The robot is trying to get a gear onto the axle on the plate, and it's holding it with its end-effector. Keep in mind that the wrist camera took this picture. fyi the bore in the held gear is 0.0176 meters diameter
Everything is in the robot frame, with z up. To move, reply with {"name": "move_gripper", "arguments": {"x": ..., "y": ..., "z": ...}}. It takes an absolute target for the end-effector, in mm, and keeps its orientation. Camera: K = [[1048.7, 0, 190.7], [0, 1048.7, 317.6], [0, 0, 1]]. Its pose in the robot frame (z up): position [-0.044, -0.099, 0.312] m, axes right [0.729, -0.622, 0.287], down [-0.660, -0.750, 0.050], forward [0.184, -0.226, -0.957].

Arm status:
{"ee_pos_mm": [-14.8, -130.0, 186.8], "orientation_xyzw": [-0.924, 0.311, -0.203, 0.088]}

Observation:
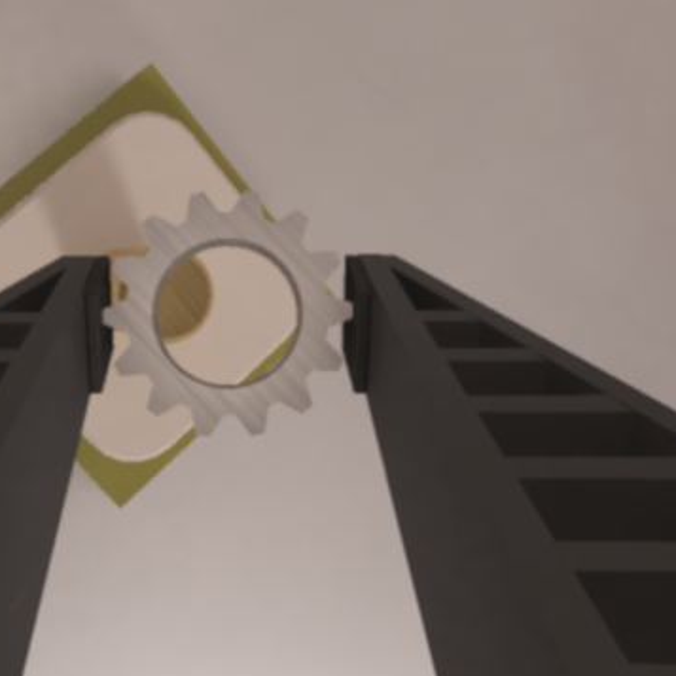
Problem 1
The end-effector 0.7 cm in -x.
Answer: {"name": "move_gripper", "arguments": {"x": -21.8, "y": -130.0, "z": 186.8}}
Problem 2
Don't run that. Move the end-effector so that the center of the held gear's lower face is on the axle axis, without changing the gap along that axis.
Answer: {"name": "move_gripper", "arguments": {"x": -16.1, "y": -126.0, "z": 186.8}}
